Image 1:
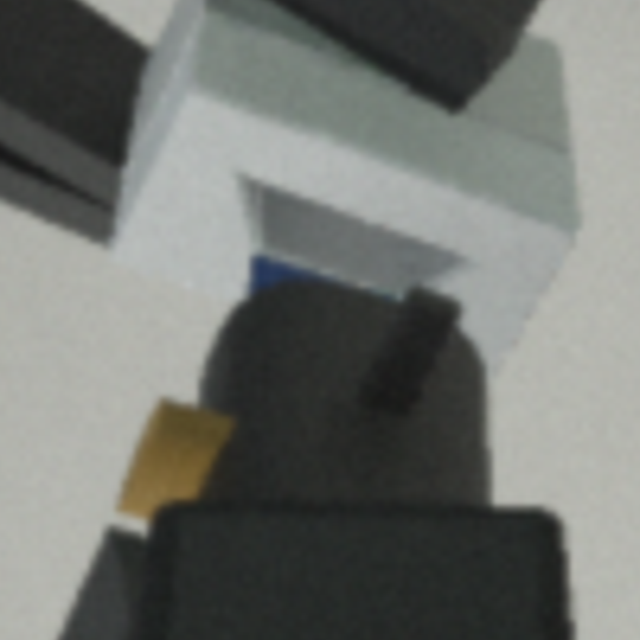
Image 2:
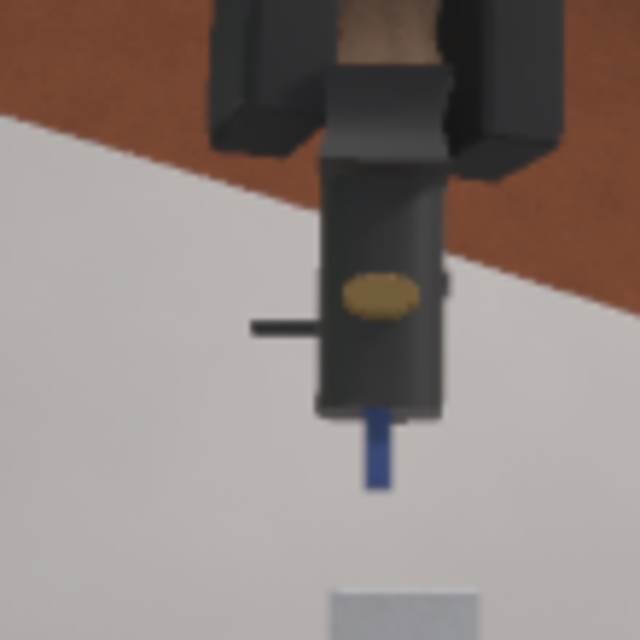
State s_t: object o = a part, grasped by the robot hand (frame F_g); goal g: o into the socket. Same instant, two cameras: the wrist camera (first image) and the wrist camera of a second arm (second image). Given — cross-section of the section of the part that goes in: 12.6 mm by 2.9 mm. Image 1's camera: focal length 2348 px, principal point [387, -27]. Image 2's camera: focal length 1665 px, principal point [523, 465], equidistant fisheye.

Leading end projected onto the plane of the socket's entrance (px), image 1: [348, 203]
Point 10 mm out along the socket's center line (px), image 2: [410, 490]

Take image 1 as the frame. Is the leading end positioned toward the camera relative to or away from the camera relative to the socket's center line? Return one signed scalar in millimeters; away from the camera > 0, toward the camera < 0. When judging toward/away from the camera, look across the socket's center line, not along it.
-3.3

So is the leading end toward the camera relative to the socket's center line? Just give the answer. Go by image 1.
Yes
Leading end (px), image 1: [345, 303]

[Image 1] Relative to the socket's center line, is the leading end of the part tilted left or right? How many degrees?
0°
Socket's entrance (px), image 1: [345, 248]
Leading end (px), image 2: [378, 488]
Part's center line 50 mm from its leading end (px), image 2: [388, 12]
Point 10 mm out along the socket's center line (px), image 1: [341, 348]
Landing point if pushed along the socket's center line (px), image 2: [377, 589]
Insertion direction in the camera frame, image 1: [0.00, -0.48, 0.88]
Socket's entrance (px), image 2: [409, 589]
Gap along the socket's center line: 10.1 mm
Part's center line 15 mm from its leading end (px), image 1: [340, 478]

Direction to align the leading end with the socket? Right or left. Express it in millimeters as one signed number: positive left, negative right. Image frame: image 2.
-3.2
